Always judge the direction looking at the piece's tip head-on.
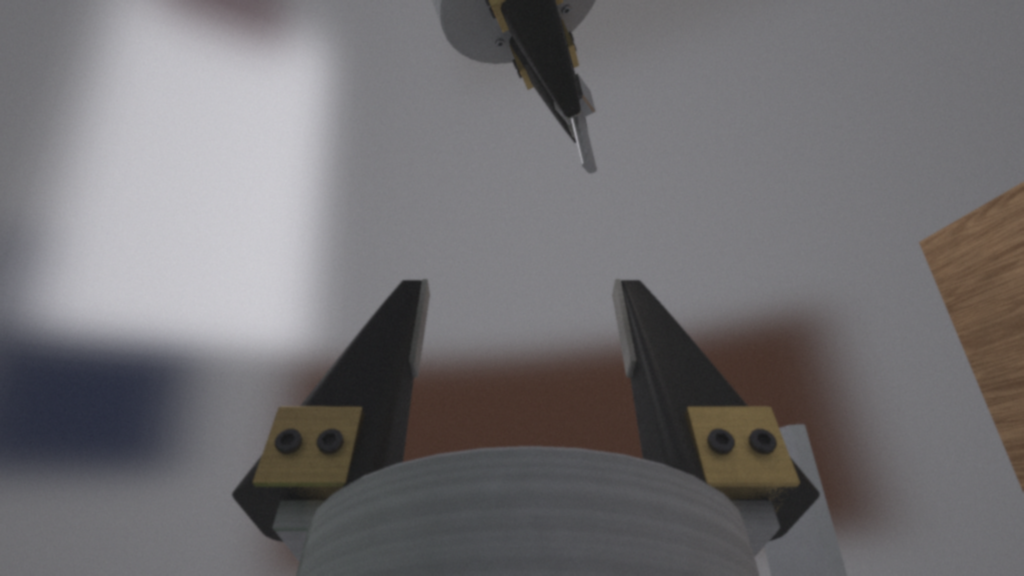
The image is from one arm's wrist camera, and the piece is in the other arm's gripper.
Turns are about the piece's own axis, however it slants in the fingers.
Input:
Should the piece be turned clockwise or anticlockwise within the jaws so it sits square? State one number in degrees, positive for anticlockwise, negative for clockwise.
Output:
-15
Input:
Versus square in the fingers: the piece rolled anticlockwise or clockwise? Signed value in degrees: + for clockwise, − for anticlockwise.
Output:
-15
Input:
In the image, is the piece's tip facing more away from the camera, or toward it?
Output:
toward
